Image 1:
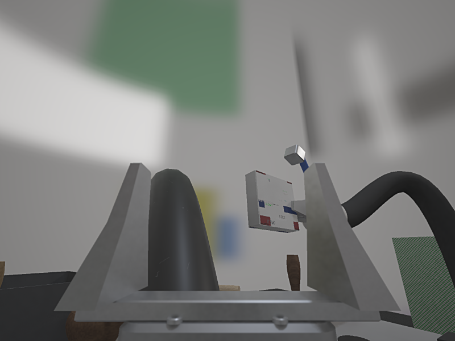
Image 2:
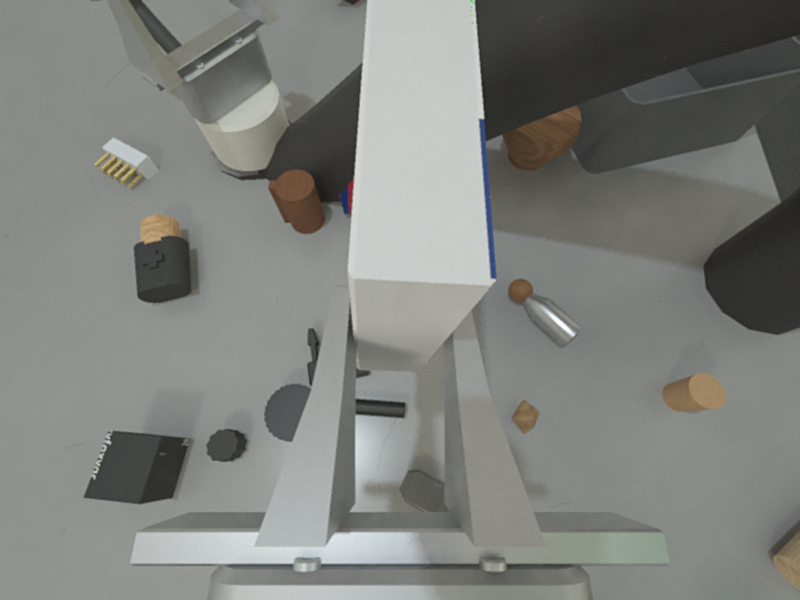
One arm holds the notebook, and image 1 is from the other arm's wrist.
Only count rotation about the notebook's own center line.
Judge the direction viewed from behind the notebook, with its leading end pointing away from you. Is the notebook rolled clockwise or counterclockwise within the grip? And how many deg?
5° clockwise
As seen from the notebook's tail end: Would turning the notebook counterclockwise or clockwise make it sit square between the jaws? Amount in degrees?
5° counterclockwise
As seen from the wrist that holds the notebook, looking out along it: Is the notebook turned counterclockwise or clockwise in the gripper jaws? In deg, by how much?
5° clockwise
